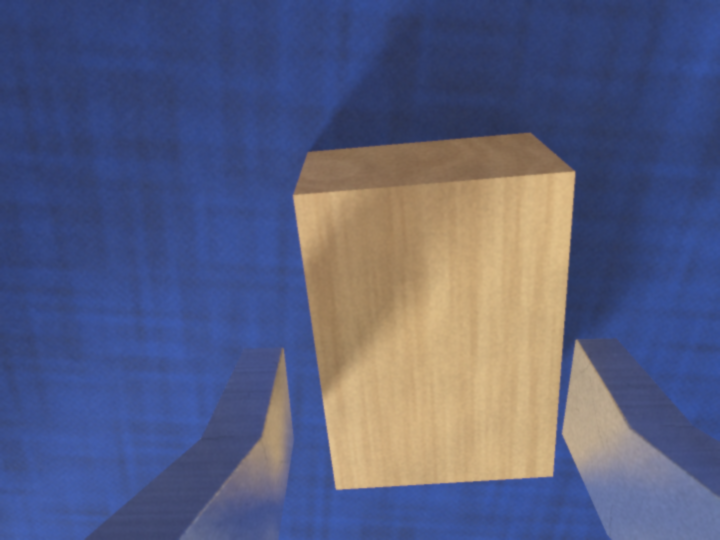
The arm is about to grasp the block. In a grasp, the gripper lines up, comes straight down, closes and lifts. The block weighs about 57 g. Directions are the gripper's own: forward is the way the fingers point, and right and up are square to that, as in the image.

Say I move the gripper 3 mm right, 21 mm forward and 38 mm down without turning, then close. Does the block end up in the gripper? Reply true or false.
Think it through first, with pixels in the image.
Open fingertips: (322, 462) and (535, 457)
Their height above the table: 12 mm
Way in: clear.
The fingers overlap it by 18 mm from their tips.
They only catch its edge, so the first finger pushes it aside.
Answer: false
